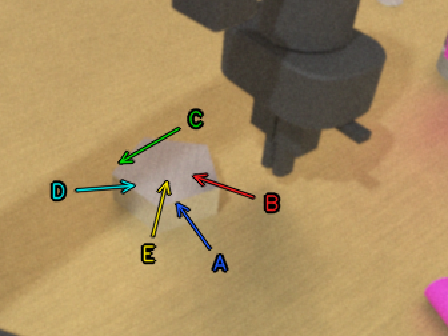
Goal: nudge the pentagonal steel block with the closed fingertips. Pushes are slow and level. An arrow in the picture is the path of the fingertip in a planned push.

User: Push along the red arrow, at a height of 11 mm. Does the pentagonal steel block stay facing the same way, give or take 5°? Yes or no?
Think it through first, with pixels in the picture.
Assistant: The push goes from (253, 197) to (194, 176).
In the picture, it goes mostly left.
The center of mass is at (167, 182).
The push's line passes above the center of mass.
Pushing left, above the center of mass, turns it counterclockwise.
Answer: No
